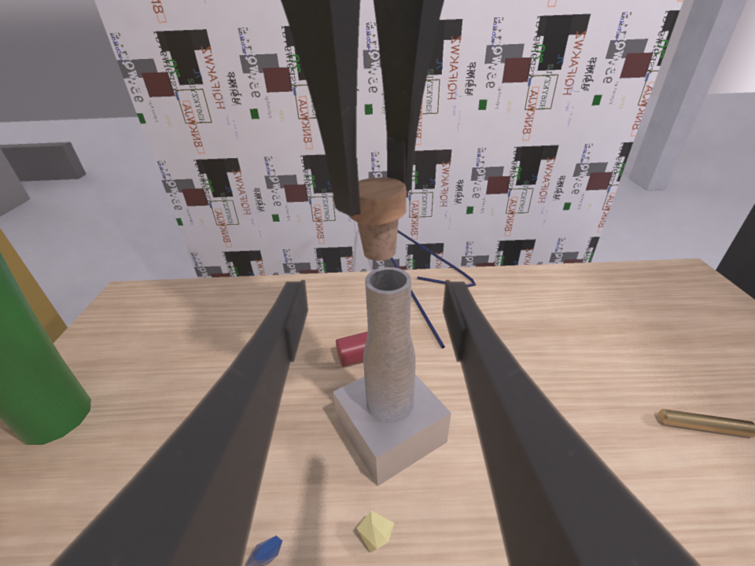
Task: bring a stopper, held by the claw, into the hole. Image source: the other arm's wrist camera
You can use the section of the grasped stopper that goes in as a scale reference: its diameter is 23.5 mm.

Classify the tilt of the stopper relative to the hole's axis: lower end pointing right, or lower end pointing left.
Right
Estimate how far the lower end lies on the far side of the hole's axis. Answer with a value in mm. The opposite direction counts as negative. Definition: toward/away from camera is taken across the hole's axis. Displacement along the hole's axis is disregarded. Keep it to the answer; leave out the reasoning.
-4.5
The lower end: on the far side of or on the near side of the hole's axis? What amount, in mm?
Near side, 4.5 mm
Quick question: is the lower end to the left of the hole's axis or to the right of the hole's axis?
Left
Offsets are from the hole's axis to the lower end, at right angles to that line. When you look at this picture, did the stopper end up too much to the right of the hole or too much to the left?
left
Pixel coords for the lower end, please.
(379, 252)
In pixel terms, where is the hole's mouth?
(388, 279)
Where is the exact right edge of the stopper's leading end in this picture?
(395, 251)
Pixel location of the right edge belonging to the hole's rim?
(406, 279)
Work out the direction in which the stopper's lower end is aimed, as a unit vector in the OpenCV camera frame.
[0.06, 0.82, 0.57]
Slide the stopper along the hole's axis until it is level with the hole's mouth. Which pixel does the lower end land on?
(380, 284)
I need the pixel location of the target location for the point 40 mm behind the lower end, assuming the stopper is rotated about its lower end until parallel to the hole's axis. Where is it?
(377, 189)
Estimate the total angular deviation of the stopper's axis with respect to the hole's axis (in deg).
2.2°
